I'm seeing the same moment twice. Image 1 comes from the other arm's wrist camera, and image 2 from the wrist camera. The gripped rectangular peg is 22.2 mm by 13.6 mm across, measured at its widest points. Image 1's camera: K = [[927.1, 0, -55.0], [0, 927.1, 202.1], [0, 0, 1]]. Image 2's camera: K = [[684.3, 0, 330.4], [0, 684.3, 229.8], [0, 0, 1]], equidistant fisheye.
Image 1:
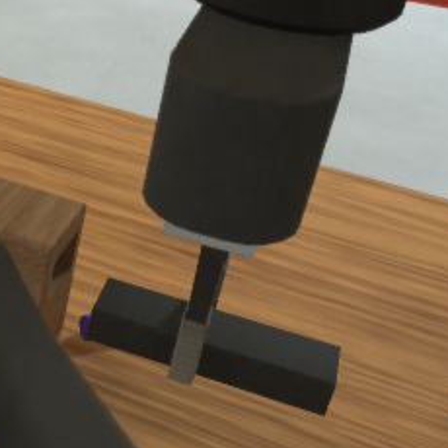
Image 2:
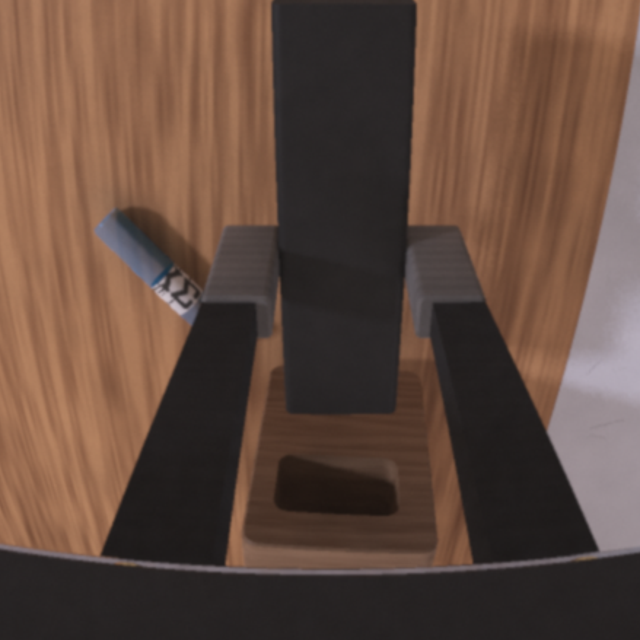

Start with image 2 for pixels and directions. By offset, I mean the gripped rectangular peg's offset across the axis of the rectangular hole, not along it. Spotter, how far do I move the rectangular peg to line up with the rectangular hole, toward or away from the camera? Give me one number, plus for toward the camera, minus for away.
+12.3 mm
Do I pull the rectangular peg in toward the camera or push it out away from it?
Pull it in toward the camera, 12.3 mm.
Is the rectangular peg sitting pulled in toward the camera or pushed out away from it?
Pushed out away from the camera, 12.3 mm.
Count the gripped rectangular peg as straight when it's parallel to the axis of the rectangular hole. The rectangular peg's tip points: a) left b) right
b
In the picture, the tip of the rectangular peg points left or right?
right
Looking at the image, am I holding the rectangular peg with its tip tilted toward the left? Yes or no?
No
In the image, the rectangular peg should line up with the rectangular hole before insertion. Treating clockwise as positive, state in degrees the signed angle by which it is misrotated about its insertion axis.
-2°
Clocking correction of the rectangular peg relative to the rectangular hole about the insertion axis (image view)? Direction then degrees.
CW 2 deg
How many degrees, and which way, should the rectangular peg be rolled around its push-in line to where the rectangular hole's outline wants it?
2° clockwise.
